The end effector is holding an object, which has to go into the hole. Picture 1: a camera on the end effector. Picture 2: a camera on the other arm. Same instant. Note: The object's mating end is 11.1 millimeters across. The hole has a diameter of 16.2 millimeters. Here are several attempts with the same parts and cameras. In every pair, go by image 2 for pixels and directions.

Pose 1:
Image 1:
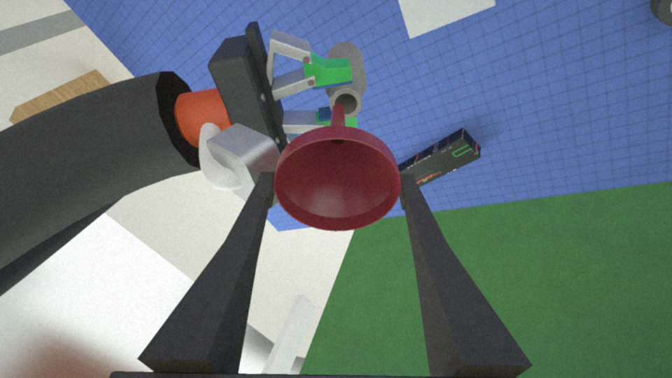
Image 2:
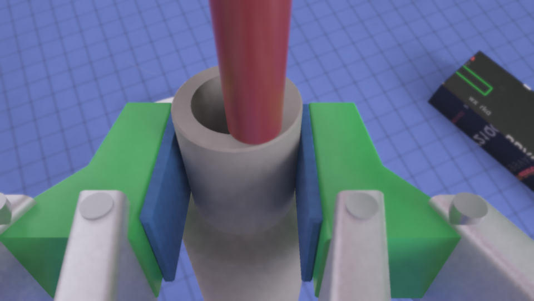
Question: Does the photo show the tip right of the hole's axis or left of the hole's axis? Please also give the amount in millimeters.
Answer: 2.8 mm right

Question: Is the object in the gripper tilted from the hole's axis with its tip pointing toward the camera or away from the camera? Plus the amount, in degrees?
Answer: 0°

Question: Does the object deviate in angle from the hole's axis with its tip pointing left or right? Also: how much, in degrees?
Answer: 0°

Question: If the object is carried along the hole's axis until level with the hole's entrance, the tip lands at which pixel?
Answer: (254, 125)

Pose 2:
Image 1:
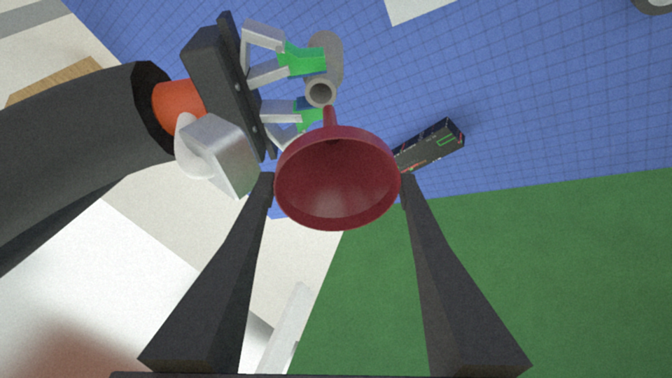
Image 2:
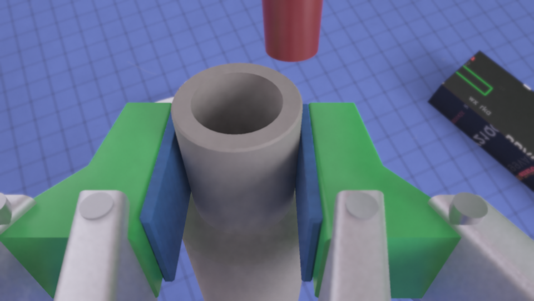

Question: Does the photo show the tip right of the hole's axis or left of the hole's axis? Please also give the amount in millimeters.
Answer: 9.4 mm right

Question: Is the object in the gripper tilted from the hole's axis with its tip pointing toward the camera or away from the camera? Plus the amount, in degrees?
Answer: 5° toward

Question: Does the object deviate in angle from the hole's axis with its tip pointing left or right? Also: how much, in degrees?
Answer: 2° right

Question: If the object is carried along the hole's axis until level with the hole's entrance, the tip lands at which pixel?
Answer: (289, 85)
